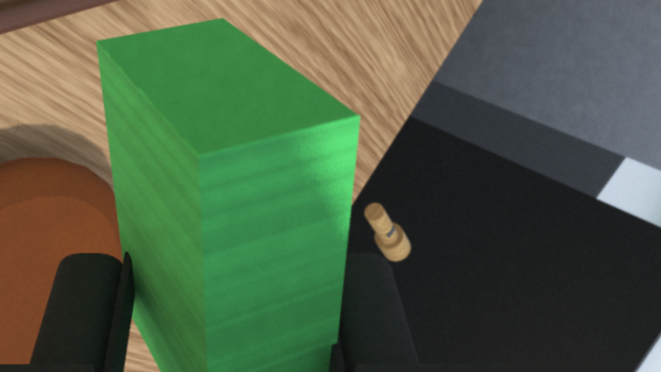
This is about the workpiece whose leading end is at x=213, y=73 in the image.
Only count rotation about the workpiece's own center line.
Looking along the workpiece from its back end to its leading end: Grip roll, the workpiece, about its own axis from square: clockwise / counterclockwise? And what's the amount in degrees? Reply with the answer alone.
clockwise, 25°

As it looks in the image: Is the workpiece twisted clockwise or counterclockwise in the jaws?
counterclockwise

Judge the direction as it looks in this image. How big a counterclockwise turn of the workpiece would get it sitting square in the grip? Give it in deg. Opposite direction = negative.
-25
